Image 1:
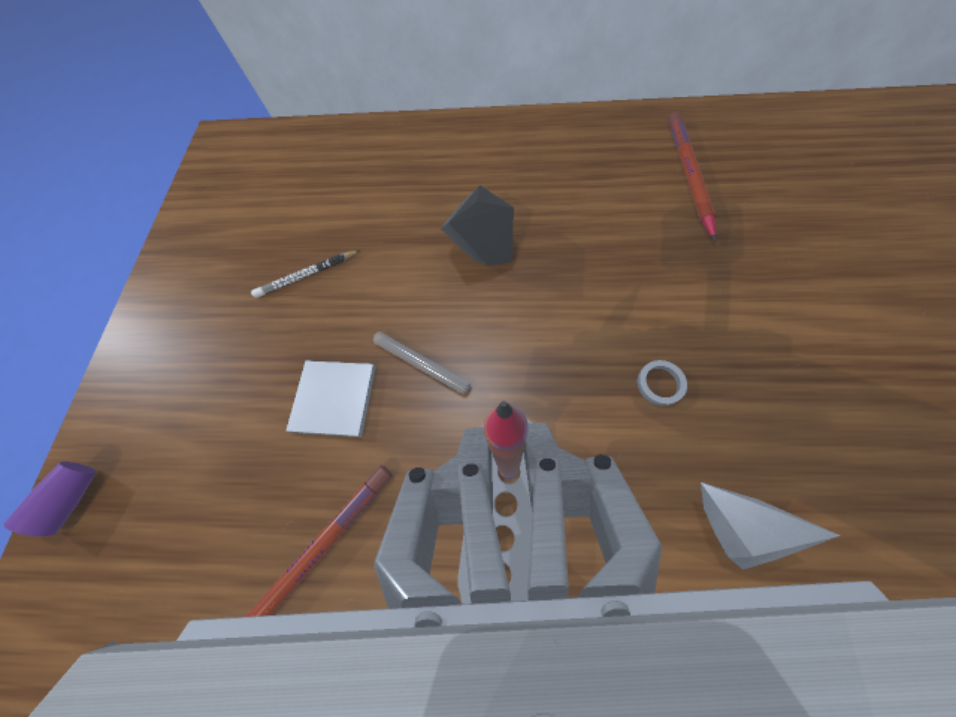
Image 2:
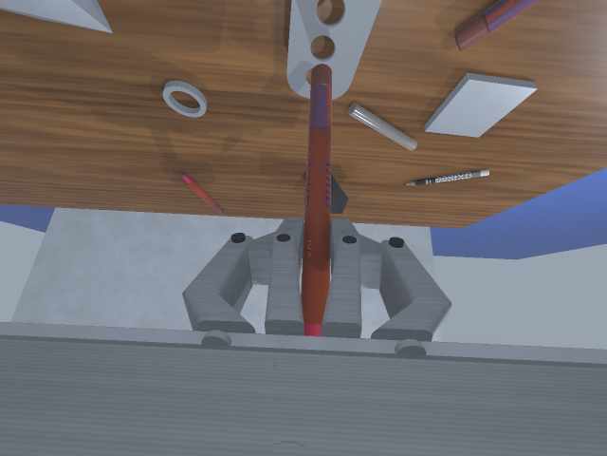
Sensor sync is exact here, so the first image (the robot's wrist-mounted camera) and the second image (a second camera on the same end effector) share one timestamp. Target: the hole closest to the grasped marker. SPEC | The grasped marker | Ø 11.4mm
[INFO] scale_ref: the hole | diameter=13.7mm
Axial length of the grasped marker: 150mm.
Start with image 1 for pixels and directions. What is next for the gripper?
It's lined up and straight, so slide it straight in.
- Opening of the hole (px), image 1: (509, 471)
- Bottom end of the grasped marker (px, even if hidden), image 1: (509, 469)
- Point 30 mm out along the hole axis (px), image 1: (508, 467)
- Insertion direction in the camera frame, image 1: [0.06, 0.38, 0.92]
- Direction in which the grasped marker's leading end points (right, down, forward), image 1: [0.06, 0.38, 0.92]
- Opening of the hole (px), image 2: (322, 49)
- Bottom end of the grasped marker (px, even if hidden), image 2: (321, 72)
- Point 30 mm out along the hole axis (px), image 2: (321, 90)
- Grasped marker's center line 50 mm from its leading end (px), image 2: (319, 151)
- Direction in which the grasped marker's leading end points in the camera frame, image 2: [0.04, -0.95, 0.30]
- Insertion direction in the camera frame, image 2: [0.04, -0.95, 0.30]
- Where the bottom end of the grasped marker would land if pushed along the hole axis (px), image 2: (322, 49)
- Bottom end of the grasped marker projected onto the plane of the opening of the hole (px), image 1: (509, 471)
